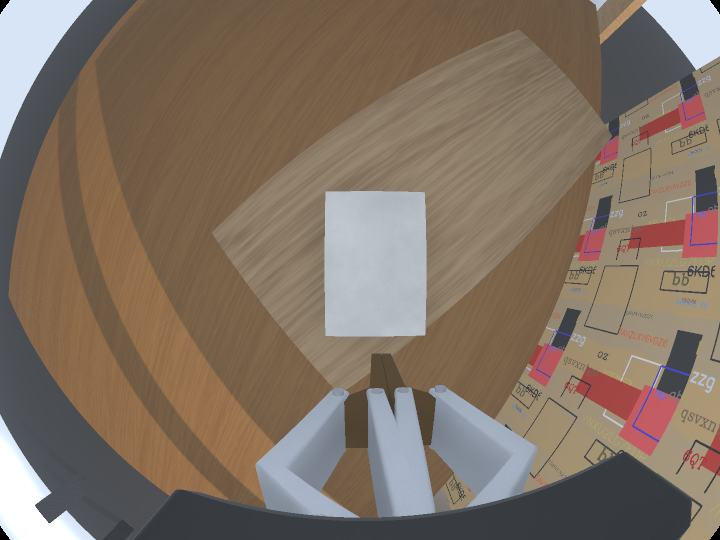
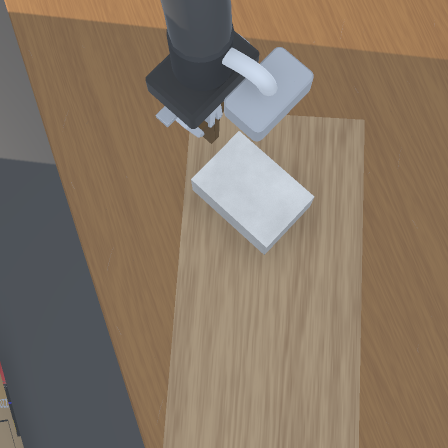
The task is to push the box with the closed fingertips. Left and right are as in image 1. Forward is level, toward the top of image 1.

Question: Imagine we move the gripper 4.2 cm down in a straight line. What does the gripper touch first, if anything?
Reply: Nothing
